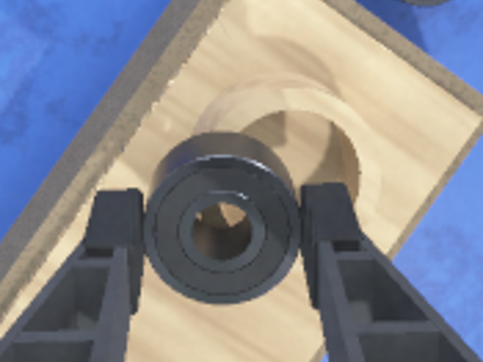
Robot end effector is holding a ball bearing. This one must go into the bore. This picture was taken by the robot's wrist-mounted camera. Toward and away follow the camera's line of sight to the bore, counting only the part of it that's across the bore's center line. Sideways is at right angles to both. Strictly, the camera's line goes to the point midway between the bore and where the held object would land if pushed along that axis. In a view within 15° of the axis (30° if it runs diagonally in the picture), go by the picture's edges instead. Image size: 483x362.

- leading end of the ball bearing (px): (221, 201)
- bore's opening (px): (289, 181)
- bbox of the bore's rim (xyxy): [217, 109, 360, 251]
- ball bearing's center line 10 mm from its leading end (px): (221, 223)
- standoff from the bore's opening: 0.0026 m
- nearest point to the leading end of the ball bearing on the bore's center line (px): (292, 185)
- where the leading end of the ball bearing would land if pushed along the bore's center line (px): (219, 196)
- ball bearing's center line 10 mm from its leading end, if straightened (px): (228, 221)
